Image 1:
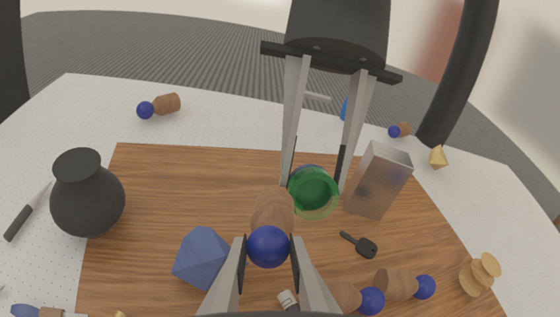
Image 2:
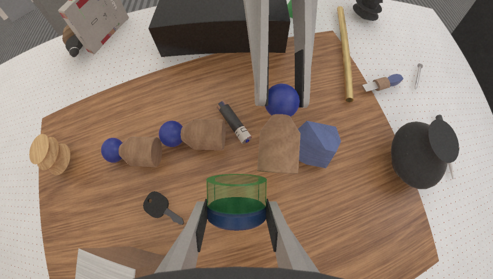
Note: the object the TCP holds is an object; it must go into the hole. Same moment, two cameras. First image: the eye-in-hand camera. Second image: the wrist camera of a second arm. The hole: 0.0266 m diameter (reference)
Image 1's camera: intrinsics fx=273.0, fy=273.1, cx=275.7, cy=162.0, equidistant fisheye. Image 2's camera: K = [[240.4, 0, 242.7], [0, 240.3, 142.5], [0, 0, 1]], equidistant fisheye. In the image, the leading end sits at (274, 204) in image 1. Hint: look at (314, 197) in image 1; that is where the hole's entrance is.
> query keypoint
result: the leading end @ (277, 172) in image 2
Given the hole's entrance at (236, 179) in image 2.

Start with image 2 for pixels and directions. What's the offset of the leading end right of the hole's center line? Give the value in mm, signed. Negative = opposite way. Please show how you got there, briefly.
Leading end at (277, 172), hole at (236, 179)
Gap along the axis ≈ 2.3 mm
Pushed straight in, it lands at (277, 176)
Its miss has a component of 40.8 px right
Scale that way ≈ 1.64 px/mm
Offset = 40.8 / 1.64 = 24.9 mm
So: 24.9
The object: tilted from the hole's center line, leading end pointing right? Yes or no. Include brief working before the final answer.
Leading end at (277, 172)
50 mm back along its center line: (282, 96)
If it were straight, that would be at (278, 93)
The difference has a component of 5.1 px right
At about 1.54 px/mm, that's 5.1 / 1.54 = 3.3 mm
Its tail end leans asin(3.3 / 50) = 4° that way, so its leading end points left
So: no
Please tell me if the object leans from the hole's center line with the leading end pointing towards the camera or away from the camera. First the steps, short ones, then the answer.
If it were straight, the object would be seen about 80° from end-on
It's seen about 89° from end-on
Its tail end leans 89 - 80 = 9° away from the camera, so its leading end points towards the camera
So: towards
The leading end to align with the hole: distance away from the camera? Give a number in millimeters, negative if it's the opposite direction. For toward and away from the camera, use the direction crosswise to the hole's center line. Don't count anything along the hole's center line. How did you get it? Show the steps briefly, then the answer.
Image 2: leading end at (277, 172), hole at (236, 179)
Image 1: leading end at (274, 204), hole at (314, 197)
Let g be the gap along the axis, d the offset away from image 2's camera, and s the offset to the right in image 2
s ≈ 24.9 mm
In image 2 it looks 4.1 mm out along the axis: 0.98 g + 0.2 d - 0.02 s = 4.1
In image 1 it looks -26.0 mm across the axis (right is positive): -0.67 d - 0.74 s = -26.0
Solving: g = 2.4 mm, d = 11.3 mm
So: -11.3
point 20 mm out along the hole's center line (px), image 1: (319, 208)
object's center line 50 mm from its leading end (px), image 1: (267, 251)
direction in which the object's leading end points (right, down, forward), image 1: [0.07, -0.35, 0.93]
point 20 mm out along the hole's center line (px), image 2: (236, 145)
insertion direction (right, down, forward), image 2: [0.00, 1.00, 0.06]
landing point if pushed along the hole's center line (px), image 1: (274, 203)
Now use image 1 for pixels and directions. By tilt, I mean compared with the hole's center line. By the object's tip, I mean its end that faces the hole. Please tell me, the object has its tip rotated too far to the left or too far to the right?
Too far to the right.
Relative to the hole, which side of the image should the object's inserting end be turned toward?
Left
